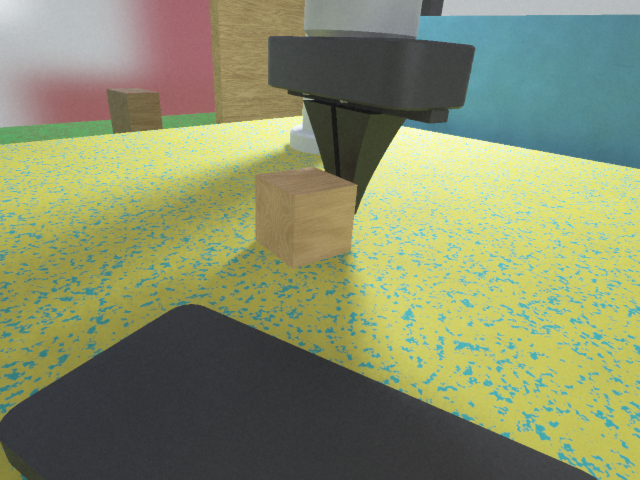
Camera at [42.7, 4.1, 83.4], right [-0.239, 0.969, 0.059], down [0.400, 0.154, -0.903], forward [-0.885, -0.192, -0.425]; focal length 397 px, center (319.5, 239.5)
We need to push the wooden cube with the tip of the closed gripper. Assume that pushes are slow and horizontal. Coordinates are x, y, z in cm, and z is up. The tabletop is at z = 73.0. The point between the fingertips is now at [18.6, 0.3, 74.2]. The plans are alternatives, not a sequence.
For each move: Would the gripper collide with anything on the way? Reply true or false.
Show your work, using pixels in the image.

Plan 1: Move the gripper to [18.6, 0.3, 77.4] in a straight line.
Path of the gripper's tip: [343, 211] to [348, 162]
Height above the table: 1.2 cm to 4.4 cm
Nothing is in the way.
Answer: false

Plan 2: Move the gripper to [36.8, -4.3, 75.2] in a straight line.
Path of the gripper's tip: [343, 211] to [43, 384]
Height above the table: 1.2 cm to 2.2 cm
After 1.2 cm, a finger hits the wooden cube at [345, 180].
Answer: true

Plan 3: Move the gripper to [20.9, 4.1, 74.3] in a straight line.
Path of the gripper's tip: [343, 211] to [401, 232]
Height above the table: 1.2 cm to 1.3 cm
Nothing is in the way.
Answer: false
